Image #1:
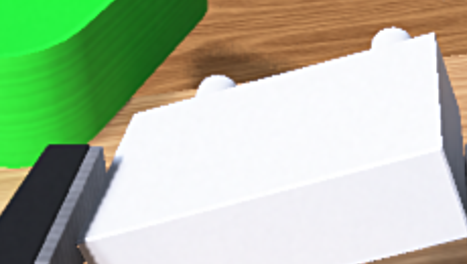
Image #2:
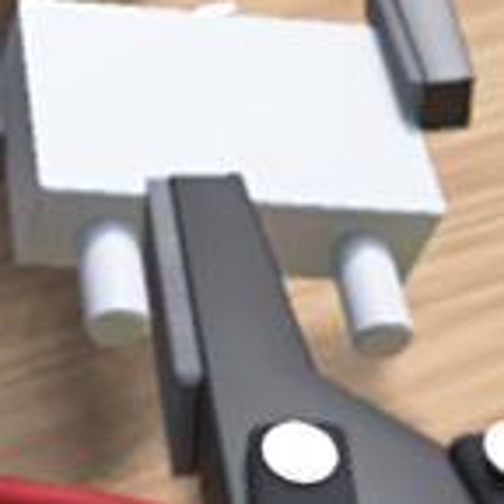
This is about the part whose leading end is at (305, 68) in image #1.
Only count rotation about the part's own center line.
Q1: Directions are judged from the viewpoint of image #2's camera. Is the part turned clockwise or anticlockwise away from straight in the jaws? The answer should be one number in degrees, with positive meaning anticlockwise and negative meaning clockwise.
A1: -17
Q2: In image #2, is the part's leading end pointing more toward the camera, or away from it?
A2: Toward
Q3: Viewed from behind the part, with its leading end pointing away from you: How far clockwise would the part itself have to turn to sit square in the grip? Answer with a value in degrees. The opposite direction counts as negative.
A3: +17
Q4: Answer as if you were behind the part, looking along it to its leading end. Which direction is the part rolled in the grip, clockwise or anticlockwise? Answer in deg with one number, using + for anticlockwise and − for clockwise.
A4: +17
